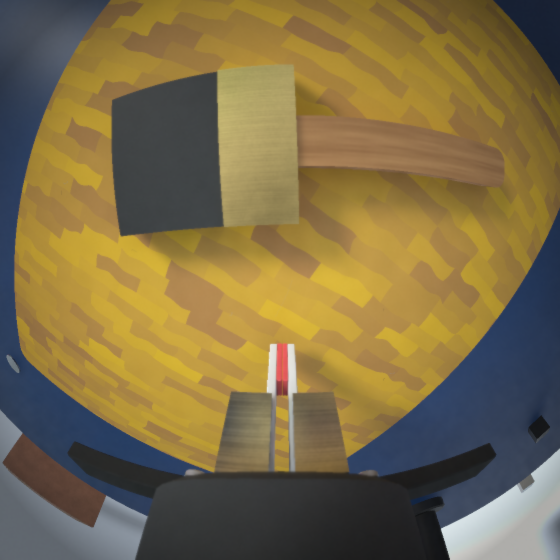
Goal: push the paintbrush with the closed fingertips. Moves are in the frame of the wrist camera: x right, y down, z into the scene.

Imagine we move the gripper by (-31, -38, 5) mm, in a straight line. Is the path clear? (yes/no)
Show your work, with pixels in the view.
Path of the gripper's tip: (282, 351) to (216, 268)
Height above the table: 7 mm to -11 mm
After 19 mm, a finger hits the table at (259, 326).
Answer: no

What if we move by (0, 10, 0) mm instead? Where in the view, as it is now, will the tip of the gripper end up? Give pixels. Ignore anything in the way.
(282, 371)

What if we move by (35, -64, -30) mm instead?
(380, 192)

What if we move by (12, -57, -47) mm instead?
(327, 189)

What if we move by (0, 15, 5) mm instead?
(282, 377)
